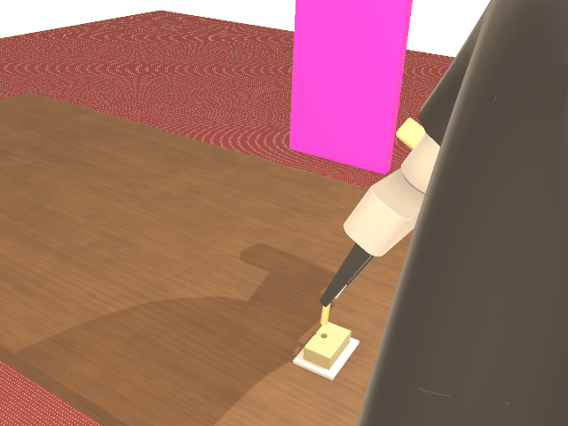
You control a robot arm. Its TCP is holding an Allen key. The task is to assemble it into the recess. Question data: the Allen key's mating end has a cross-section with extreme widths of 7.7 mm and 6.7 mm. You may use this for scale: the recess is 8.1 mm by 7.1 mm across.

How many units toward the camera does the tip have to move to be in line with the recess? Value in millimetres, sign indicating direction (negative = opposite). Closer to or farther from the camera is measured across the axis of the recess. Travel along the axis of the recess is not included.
0
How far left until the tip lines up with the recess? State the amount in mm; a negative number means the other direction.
-1
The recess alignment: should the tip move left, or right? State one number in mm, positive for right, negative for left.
1
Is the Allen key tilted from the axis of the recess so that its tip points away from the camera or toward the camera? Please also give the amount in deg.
Toward, 4°
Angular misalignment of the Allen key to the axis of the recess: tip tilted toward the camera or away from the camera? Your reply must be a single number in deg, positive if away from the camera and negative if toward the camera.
-4
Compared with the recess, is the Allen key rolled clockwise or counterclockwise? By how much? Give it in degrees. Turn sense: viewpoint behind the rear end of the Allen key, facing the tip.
Unclear from this view: somewhere between 19° clockwise and 32° counterclockwise. A closer look or another angle would help.
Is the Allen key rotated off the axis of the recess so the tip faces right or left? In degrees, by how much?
Left, 3°
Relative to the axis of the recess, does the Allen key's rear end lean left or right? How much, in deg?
Right, 3°
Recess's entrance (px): [323, 335]
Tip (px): [323, 324]
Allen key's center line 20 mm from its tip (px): [326, 308]
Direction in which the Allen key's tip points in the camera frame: [-0.10, 0.91, 0.41]
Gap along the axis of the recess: 16 mm
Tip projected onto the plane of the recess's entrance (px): [322, 335]
